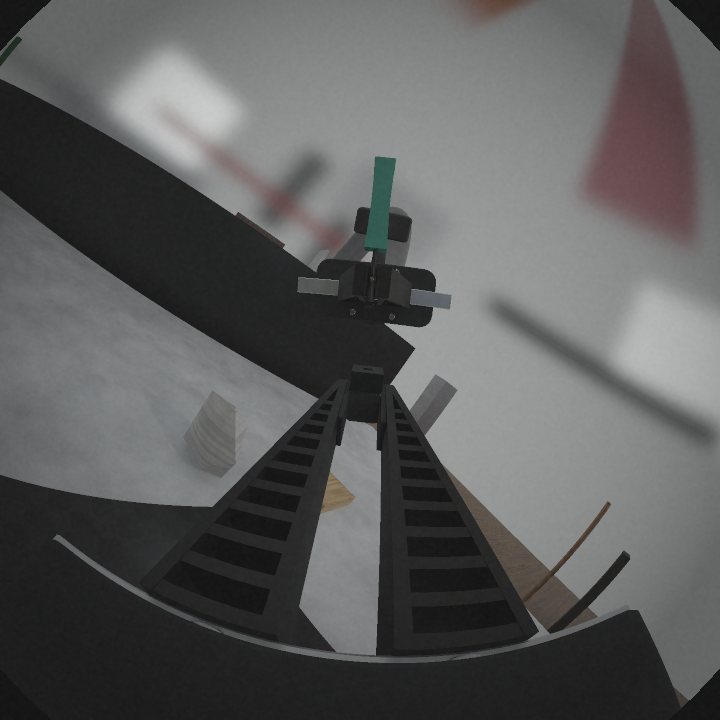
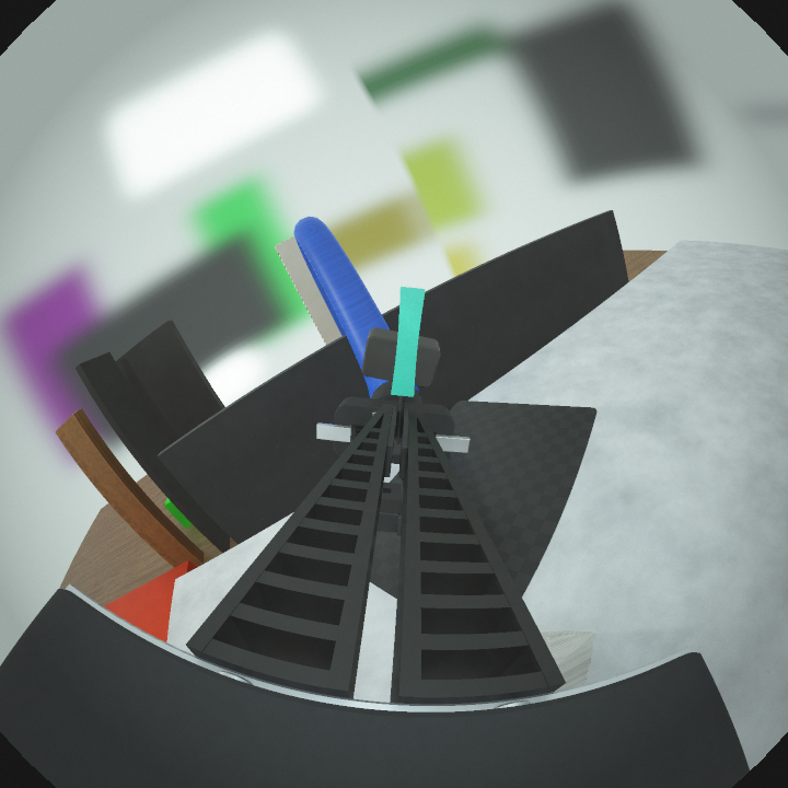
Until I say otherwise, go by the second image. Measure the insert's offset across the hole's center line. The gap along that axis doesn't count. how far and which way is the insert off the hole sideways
2.7 mm right

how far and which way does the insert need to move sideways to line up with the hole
2.7 mm left

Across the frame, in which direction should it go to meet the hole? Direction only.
left
